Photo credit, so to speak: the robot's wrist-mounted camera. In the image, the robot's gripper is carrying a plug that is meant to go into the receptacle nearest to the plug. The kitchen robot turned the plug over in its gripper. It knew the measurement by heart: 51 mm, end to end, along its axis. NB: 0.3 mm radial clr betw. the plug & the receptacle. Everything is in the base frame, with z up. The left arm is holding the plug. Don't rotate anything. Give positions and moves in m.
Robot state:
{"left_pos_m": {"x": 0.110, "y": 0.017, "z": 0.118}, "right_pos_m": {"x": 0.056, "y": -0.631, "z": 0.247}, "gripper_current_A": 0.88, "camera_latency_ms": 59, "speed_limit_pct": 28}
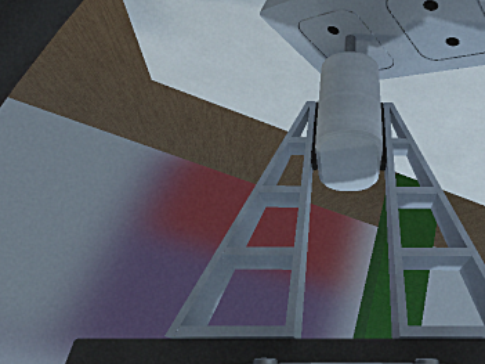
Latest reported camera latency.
59 ms

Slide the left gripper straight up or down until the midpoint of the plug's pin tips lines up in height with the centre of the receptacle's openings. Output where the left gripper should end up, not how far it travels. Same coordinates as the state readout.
{"x": 0.110, "y": 0.017, "z": 0.116}
